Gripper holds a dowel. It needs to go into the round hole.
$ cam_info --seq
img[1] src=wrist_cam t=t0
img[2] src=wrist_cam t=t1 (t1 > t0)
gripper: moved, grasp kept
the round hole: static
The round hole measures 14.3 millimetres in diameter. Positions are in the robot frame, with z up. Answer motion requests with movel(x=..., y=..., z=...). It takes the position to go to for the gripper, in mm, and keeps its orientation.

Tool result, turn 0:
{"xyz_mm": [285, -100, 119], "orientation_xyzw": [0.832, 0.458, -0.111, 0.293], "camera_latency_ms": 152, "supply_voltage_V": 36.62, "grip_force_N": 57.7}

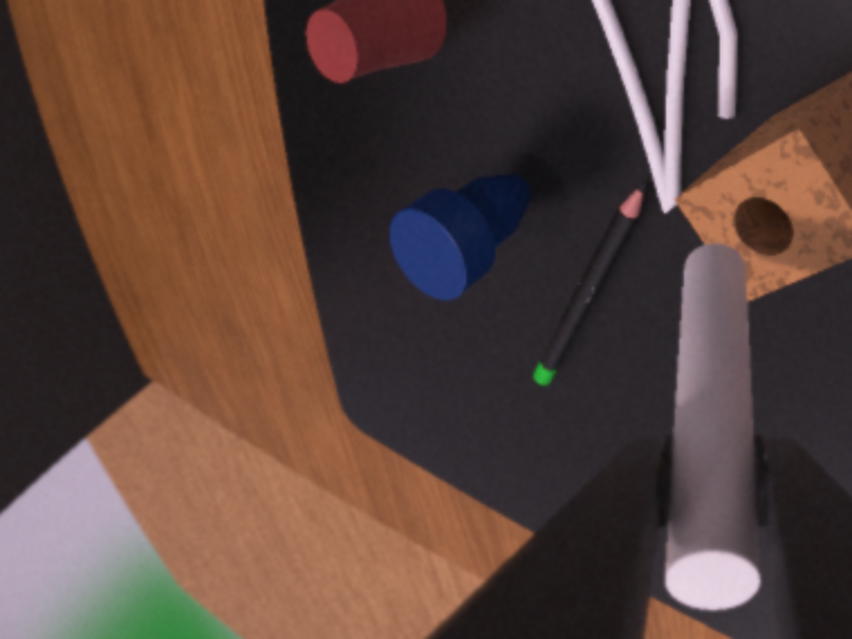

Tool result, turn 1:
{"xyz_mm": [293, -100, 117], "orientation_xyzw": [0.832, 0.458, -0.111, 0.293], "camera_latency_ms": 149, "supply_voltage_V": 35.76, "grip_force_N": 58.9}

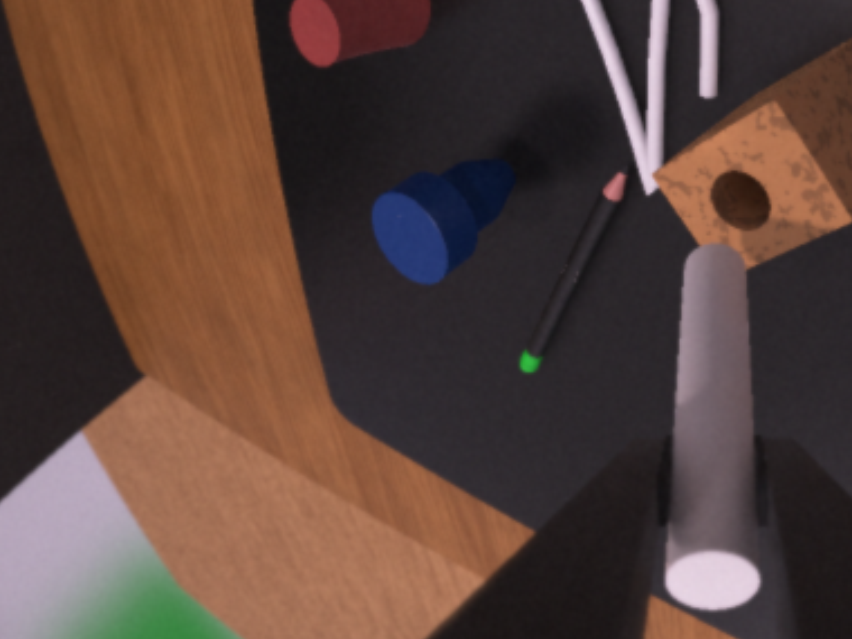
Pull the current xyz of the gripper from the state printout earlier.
[293, -100, 117]
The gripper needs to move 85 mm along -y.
movel(x=293, y=-185, z=117)
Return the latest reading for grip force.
58.9 N
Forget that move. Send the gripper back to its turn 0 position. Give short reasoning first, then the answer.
Now at [293, -100, 117]
Move by [-8, 0, 2]
x: 293 - 8 = 285
y: -100 + 0 = -100
z: 117 + 2 = 119
Final answer: movel(x=285, y=-100, z=119)
